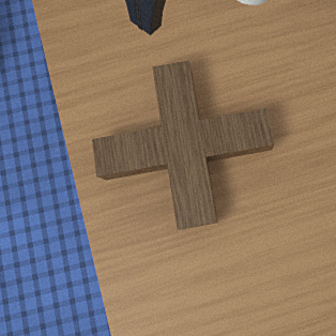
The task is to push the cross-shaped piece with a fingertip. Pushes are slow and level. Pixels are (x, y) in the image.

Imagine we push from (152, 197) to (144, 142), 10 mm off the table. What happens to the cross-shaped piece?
It slides, and turns clockwise by about 25° (seen from above).
